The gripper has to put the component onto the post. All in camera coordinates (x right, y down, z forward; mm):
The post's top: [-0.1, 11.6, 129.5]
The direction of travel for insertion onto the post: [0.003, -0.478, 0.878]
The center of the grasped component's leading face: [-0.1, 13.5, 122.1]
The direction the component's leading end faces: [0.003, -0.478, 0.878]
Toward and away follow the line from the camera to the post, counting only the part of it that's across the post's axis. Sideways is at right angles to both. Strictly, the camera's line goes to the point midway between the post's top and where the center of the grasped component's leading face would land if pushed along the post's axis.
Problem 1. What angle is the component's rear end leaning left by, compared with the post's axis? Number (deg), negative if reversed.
0.0

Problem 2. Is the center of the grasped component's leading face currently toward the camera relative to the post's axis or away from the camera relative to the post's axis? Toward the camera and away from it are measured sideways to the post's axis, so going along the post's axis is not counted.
toward

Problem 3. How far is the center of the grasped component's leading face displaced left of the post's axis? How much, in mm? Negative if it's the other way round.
0.0
